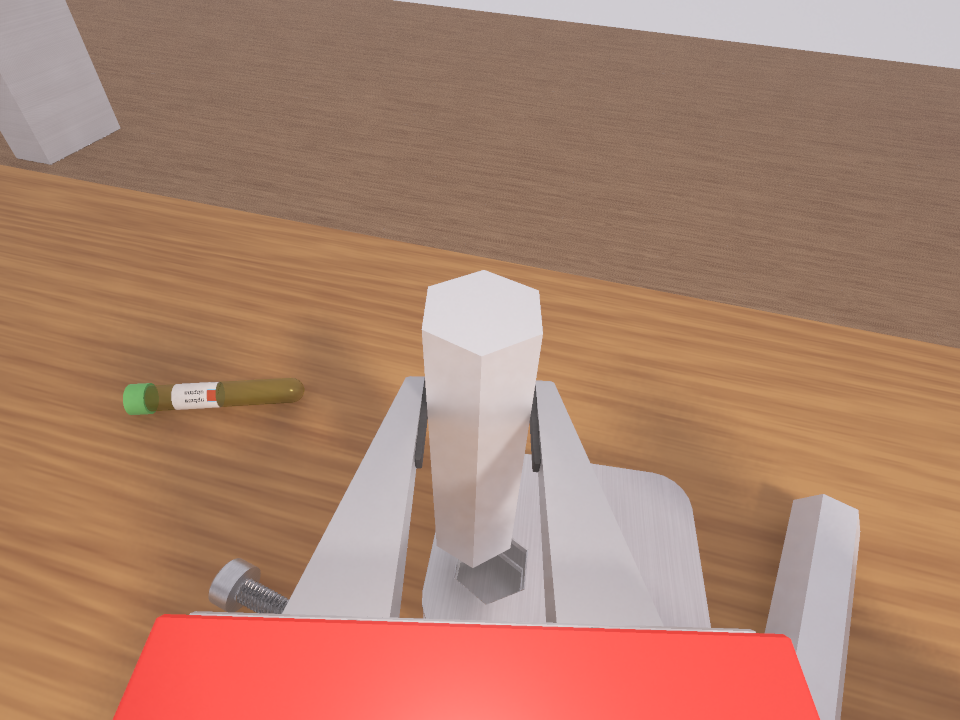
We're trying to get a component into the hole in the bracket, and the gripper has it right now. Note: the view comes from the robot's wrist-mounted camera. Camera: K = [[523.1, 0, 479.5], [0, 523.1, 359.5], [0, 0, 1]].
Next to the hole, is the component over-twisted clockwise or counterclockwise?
counterclockwise

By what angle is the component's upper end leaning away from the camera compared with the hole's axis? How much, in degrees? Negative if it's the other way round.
0

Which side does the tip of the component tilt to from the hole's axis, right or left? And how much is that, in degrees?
1° right

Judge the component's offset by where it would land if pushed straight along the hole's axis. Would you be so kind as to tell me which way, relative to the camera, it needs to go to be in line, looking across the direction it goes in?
Toward the camera

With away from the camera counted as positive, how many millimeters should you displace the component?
-3.0 mm

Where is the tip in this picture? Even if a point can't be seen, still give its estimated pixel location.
(474, 527)

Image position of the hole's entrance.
(491, 563)

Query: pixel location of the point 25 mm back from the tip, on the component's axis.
(475, 490)

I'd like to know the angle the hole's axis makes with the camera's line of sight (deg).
24

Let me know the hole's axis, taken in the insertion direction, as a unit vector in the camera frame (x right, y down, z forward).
[-0.05, 0.70, 0.71]

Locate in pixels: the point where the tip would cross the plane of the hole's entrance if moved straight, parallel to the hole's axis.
(471, 552)

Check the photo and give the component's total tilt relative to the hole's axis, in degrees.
1
